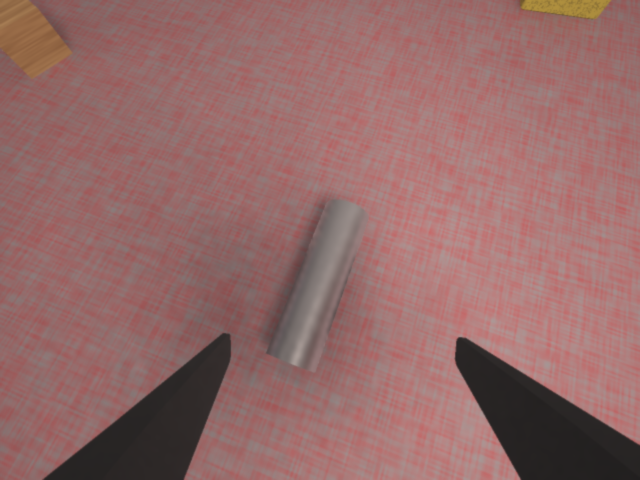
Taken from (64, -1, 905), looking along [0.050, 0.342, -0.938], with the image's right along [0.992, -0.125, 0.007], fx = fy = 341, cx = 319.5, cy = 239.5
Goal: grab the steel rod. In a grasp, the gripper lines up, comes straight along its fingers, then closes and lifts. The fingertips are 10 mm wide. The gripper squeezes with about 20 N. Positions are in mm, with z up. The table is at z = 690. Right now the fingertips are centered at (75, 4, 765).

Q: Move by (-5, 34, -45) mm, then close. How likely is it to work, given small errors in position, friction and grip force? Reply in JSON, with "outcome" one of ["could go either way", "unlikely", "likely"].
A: {"outcome": "unlikely"}

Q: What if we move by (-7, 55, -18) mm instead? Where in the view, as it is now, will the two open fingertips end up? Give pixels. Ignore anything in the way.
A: (222, 234) and (399, 237)
